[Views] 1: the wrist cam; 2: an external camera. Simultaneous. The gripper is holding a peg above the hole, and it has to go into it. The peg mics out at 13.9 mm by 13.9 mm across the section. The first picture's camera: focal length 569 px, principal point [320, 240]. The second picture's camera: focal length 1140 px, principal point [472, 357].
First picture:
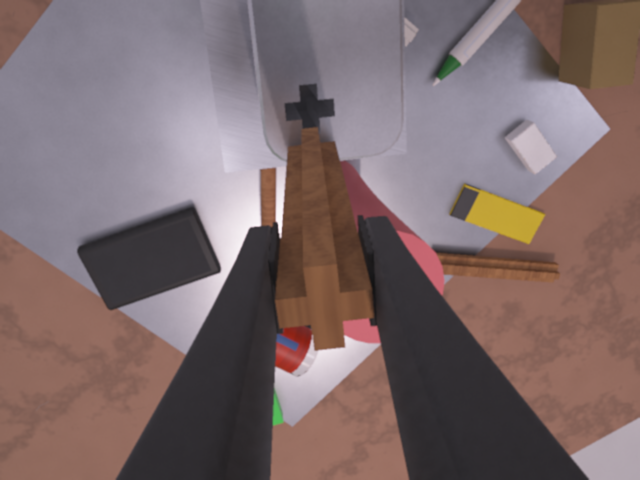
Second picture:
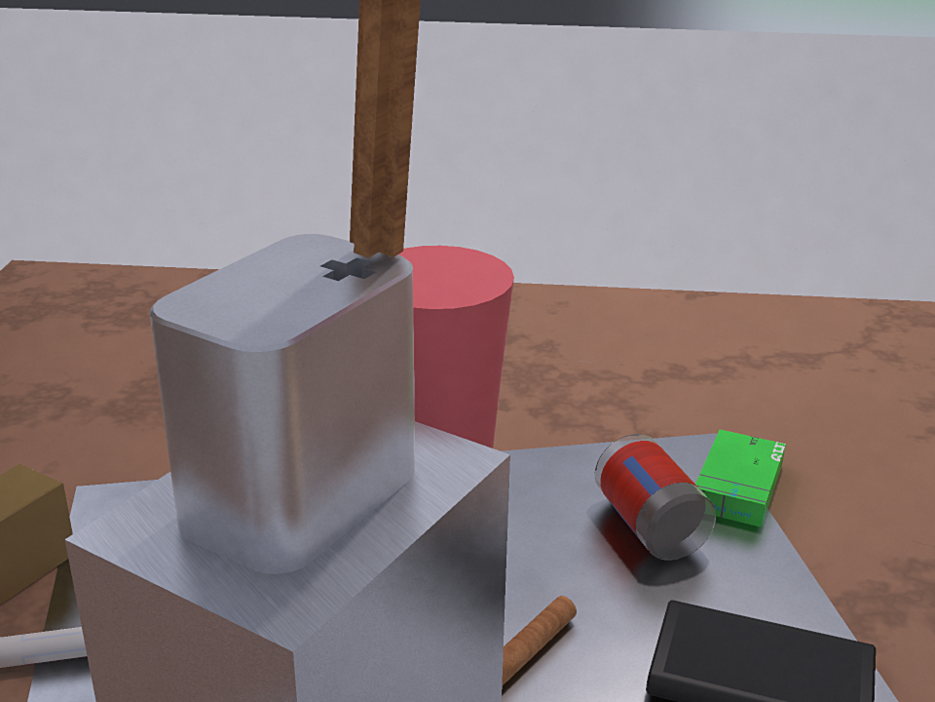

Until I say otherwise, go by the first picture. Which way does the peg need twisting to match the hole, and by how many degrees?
Clockwise, 2.0°
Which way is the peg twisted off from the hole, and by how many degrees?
Counterclockwise, 2.0°
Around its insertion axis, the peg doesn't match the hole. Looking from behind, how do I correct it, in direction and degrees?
Clockwise by 2.0°
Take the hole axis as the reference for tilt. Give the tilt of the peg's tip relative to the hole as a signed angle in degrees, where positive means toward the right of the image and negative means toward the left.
+5.0°
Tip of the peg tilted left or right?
Right
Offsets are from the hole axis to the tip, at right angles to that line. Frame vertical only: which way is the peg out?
Toward the bottom
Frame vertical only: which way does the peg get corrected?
Toward the top
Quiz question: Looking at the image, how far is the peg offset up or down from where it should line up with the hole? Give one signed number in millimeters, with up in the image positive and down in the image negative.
-12 mm
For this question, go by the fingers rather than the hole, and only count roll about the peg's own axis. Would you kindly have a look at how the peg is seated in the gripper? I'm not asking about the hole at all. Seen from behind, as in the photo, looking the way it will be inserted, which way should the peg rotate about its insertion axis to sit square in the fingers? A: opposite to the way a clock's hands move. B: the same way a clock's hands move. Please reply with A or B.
B
